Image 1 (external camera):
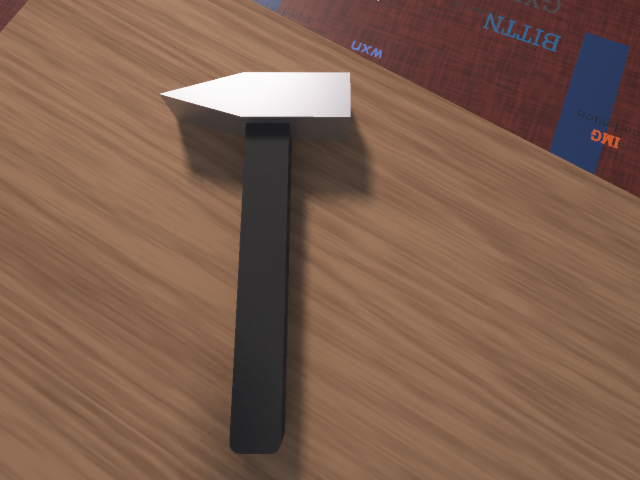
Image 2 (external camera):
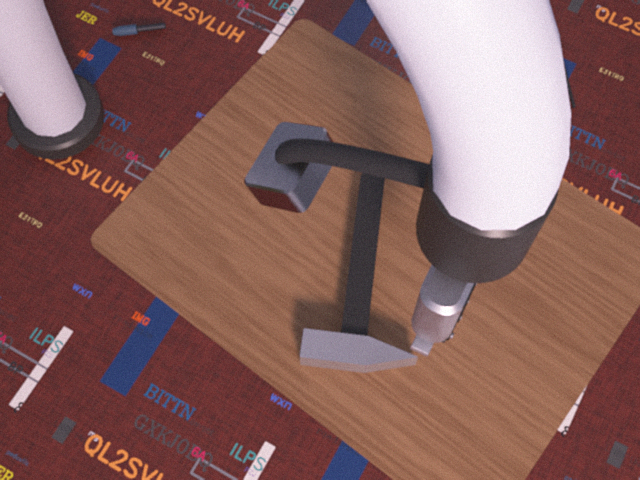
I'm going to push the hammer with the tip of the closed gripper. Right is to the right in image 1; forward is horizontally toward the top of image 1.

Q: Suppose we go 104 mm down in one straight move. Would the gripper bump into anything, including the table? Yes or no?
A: Yes
